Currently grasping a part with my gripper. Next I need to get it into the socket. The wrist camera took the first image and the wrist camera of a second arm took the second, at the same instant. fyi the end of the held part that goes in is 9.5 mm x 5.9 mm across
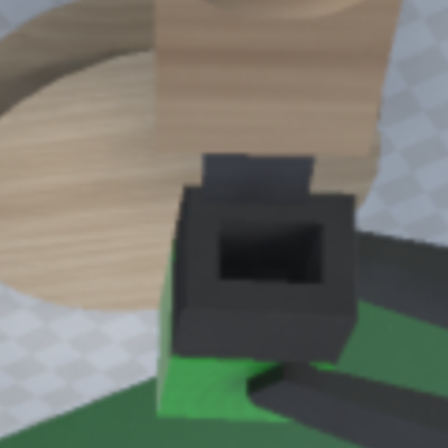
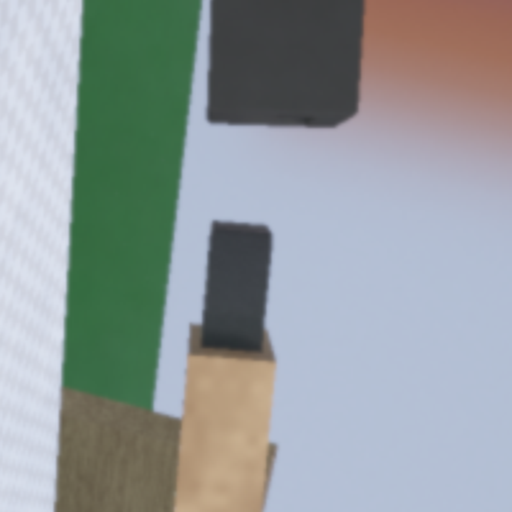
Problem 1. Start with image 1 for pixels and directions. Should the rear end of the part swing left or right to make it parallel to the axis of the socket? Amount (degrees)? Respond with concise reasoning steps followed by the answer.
Tip at (254, 176)
20 mm back along its center line: (267, 54)
If it were straight, that would be at (286, 65)
The difference has a component of 21.7 px left
At about 12.53 px/mm, that's 21.7 / 12.53 = 1.7 mm
Its rear end leans asin(1.7 / 20) = 5° that way, so its tip points right
Final answer: 5° right

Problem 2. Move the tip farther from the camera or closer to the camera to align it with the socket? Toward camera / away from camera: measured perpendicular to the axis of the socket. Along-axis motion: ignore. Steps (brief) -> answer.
Image 1: tip at (254, 176), socket at (270, 251)
Image 2: tip at (241, 226), socket at (276, 120)
Let g be the gap along the axis, d the offset away from image 1's camera, and s the offset to the right in image 1
s ≈ -3.5 mm
In image 1 it looks 5.9 mm out along the axis: 0.42 g + 0.91 d + 0.02 s = 5.9
In image 2 it looks 10.1 mm out along the axis: 1.0 g - 0.02 d - 0.06 s = 10.1
Solving: g = 9.9 mm, d = 2.0 mm
Final answer: closer

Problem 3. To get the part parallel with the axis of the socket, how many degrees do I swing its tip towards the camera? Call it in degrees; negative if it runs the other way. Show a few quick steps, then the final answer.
Tip at (254, 176)
20 mm back along its center line: (267, 54)
If it were straight, that would be at (286, 65)
The difference has a component of 6.0 px farther from the camera
At about 11.2 px/mm, that's 6.0 / 11.2 = 0.5 mm
Its rear end leans asin(0.5 / 20) = 1° that way, so its tip points closer to the camera
Final answer: -1
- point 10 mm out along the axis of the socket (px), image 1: (285, 206)
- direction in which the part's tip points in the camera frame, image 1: [0.00, 0.31, 0.95]
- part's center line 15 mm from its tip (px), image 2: (227, 376)
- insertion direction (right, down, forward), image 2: [0.03, -0.98, -0.20]
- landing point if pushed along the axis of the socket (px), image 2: (245, 121)
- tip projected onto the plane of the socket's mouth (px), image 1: (241, 221)

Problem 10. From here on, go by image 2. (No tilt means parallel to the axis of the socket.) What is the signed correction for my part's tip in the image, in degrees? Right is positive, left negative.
-3°

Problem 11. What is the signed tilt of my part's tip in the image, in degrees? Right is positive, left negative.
3°
